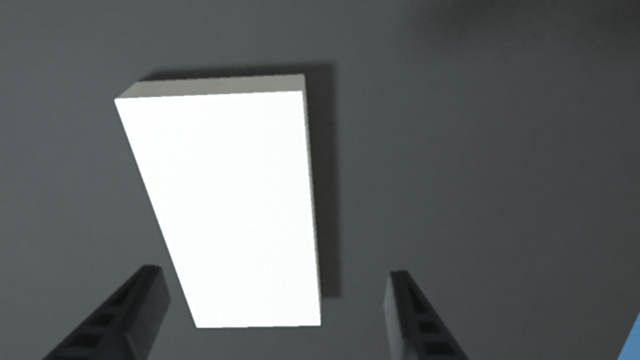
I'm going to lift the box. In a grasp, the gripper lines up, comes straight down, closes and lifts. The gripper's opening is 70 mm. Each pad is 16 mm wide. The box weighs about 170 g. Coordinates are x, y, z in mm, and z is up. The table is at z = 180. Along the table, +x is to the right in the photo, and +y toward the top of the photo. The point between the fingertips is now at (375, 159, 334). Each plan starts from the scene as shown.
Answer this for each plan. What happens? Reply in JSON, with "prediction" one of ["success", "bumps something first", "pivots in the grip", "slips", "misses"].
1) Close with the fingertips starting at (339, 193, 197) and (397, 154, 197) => {"prediction": "slips"}
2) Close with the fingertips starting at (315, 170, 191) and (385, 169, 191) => {"prediction": "bumps something first"}
